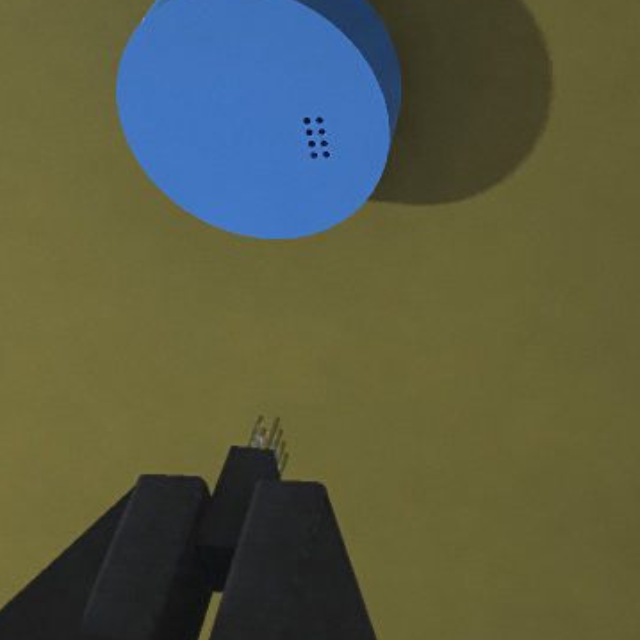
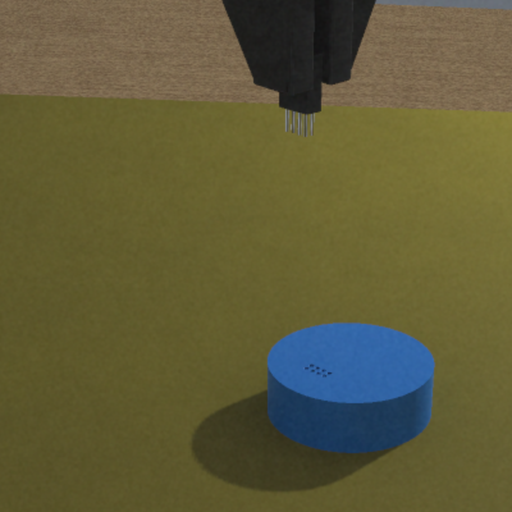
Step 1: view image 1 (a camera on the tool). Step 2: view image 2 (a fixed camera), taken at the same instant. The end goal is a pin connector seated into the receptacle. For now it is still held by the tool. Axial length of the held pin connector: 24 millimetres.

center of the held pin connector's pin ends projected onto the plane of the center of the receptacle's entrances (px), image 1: [361, 143]
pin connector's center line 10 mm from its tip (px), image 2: [300, 99]
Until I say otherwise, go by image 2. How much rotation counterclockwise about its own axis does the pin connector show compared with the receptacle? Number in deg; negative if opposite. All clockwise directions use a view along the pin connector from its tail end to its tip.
-3
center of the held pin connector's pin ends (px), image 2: [299, 133]
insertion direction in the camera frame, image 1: [0.12, -0.70, 0.70]
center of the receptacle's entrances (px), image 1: [317, 138]
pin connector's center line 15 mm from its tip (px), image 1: [244, 517]
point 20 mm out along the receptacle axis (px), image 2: [319, 315]
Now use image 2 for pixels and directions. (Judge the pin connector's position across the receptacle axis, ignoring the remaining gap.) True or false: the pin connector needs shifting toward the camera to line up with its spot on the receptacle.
False
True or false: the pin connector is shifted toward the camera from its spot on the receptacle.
True
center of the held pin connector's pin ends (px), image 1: [273, 436]
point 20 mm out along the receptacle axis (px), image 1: [297, 193]
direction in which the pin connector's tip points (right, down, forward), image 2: [-0.06, 0.92, 0.38]
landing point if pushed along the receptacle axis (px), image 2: [296, 379]
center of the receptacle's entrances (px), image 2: [317, 370]
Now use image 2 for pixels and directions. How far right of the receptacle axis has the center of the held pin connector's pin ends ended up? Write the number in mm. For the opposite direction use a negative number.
-7
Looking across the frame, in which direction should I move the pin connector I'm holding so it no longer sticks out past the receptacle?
To the right.
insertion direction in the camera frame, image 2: [-0.06, 0.90, 0.44]
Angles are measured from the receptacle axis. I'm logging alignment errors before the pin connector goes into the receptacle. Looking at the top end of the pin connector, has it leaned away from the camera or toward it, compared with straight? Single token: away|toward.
away
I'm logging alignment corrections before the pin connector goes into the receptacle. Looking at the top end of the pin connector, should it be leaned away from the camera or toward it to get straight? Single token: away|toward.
toward
